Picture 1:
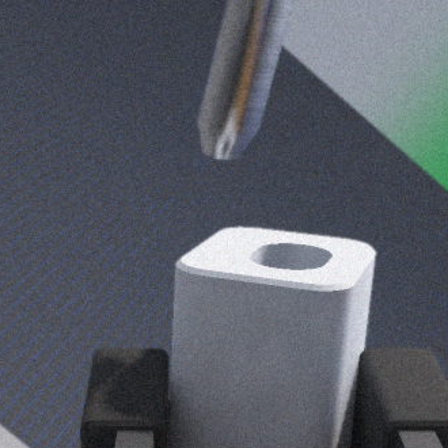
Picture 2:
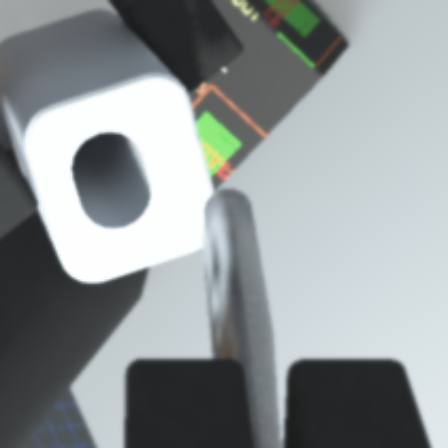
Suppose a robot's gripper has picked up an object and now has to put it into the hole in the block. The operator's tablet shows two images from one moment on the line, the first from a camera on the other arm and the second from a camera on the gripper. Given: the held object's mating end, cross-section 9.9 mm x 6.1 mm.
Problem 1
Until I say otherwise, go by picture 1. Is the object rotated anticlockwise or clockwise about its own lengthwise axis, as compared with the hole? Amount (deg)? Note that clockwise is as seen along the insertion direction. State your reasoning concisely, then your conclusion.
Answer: Across its leading end, its midline runs from (209, 149) to (232, 159)
Matched to the hole, that would run from (207, 150) to (233, 158)
So it's rolled about 15° clockwise
Answer: clockwise, 15°
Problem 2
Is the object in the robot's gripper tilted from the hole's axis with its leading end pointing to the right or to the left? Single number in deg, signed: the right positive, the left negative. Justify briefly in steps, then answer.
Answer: Leading end at (220, 154)
10 mm back along its center line: (240, 76)
If it were straight, that would be at (225, 73)
The difference has a component of 15.8 px to the right
At about 7.99 px/mm, that's 15.8 / 7.99 = 2.0 mm
Its back end leans asin(2.0 / 10) = 12° that way, so its leading end points to the left
Answer: -12
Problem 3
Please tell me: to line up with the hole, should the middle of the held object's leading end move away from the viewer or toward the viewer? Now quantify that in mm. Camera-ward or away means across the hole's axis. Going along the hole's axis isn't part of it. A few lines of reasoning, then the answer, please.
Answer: Picture 1: leading end at (220, 154), hole at (291, 255)
Picture 2: leading end at (225, 214), hole at (111, 181)
Let g be the gap along the axis, d the offset away from picture 1's camera, and s the offset to the right in picture 1
s ≈ -9.9 mm
In picture 1 it looks 12.3 mm out along the axis: 0.97 g + 0.25 d + 0.01 s = 12.3
In picture 2 it looks 10.8 mm out along the axis: 0.35 g + 0.94 d + 0.01 s = 10.8
Solving: g = 10.8 mm, d = 7.6 mm
Answer: toward, 7.6 mm
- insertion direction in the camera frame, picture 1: [-0.04, 0.93, 0.36]
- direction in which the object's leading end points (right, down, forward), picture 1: [-0.23, 0.88, 0.42]
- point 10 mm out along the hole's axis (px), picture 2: (126, 205)
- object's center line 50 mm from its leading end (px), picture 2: (251, 411)
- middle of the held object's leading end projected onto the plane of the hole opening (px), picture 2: (204, 187)
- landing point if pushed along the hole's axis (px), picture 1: (216, 236)
